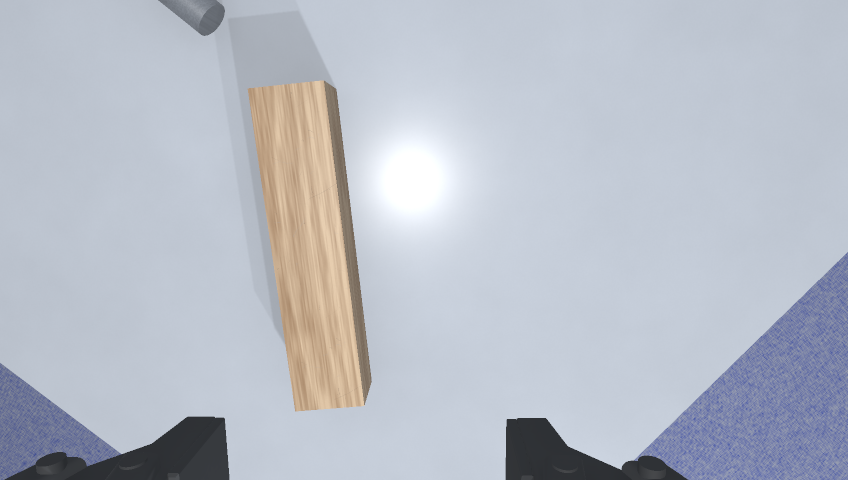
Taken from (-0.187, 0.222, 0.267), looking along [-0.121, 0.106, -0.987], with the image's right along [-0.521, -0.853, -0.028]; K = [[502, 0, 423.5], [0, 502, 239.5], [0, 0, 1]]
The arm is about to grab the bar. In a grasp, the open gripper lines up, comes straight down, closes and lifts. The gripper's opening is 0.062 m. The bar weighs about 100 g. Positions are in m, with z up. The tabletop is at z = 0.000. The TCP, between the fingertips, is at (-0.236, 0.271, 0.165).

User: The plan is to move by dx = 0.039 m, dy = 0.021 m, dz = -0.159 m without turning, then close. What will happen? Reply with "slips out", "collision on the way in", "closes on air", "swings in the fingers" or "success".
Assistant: success

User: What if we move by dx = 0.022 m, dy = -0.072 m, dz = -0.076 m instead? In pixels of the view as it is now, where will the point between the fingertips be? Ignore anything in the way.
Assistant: (533, 192)

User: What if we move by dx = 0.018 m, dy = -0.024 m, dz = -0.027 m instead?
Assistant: (421, 309)
